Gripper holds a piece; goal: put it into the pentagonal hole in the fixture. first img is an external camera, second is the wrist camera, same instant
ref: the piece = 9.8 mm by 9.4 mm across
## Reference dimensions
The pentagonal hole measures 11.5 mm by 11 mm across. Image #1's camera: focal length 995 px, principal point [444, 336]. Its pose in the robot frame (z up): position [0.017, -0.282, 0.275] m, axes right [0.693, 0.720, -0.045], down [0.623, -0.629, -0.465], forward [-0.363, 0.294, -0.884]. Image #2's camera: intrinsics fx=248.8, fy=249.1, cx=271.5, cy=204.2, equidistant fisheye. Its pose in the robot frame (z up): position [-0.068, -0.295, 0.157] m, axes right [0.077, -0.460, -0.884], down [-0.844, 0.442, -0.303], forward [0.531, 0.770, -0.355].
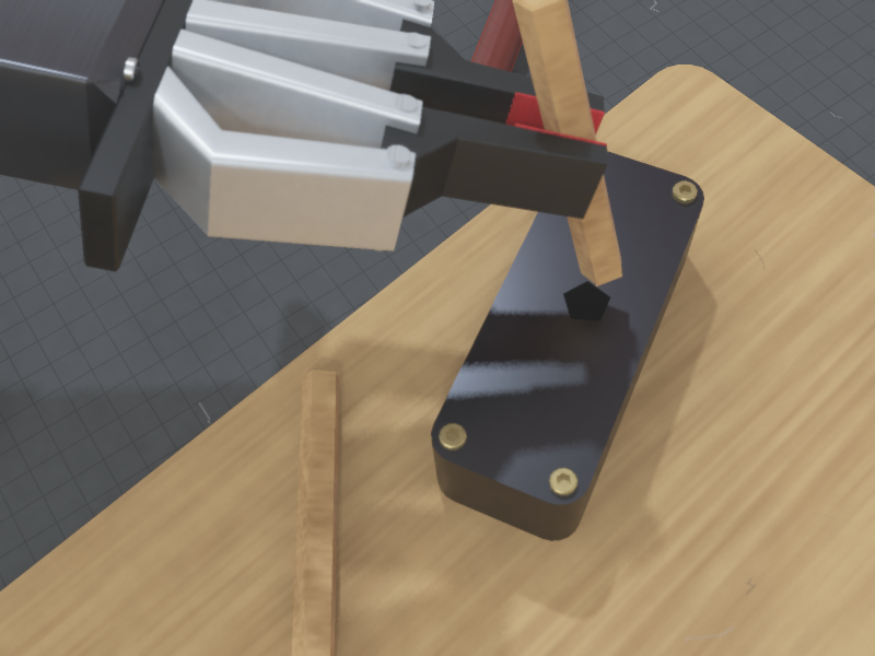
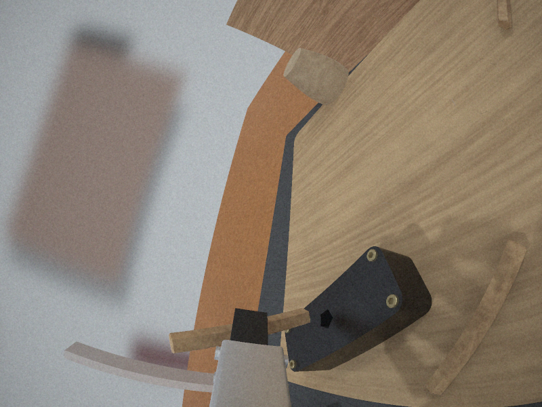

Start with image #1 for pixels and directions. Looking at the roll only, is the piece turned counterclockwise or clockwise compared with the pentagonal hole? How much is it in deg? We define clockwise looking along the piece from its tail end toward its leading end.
counterclockwise, 23 deg

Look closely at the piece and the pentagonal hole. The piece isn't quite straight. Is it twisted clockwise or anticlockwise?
anticlockwise
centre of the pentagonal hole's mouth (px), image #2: [325, 319]
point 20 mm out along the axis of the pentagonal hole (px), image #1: [593, 257]

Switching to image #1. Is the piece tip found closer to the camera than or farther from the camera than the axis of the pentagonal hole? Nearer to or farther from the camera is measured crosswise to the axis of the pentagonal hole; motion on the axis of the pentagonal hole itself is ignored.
farther

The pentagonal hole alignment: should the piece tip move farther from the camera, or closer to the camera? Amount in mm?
closer, 2.0 mm
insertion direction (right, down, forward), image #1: [0.04, 0.47, 0.88]

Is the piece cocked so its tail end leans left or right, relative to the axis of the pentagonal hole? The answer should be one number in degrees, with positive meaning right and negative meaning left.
-16

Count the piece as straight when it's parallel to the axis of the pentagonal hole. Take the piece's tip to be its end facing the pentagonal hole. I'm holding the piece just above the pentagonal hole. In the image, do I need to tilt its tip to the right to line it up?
No
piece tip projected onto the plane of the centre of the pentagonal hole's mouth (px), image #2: [322, 317]
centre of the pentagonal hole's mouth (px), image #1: [586, 302]
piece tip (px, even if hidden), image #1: [603, 271]
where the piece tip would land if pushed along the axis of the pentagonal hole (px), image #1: [599, 297]
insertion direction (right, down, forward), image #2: [0.88, 0.30, 0.35]
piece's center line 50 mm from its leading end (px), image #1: [563, 96]
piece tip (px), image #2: [305, 316]

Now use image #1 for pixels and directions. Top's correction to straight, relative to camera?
11° toward the camera.

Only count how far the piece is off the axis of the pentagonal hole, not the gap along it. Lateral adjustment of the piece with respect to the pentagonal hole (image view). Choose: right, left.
Left

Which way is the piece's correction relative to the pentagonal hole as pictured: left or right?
Left

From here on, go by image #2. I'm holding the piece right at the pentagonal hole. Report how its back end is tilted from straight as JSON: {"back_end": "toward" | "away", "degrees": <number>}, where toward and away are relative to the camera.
{"back_end": "toward", "degrees": 3}
